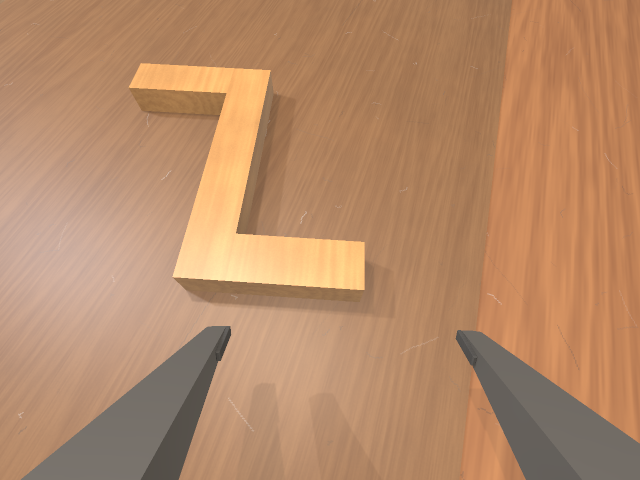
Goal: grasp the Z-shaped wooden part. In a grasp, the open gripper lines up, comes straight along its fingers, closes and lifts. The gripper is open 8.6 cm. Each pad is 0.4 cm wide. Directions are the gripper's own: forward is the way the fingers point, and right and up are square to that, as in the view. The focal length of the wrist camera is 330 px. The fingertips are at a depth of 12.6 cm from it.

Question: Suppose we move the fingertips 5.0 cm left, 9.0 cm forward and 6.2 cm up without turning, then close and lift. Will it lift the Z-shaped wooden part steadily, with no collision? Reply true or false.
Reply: false
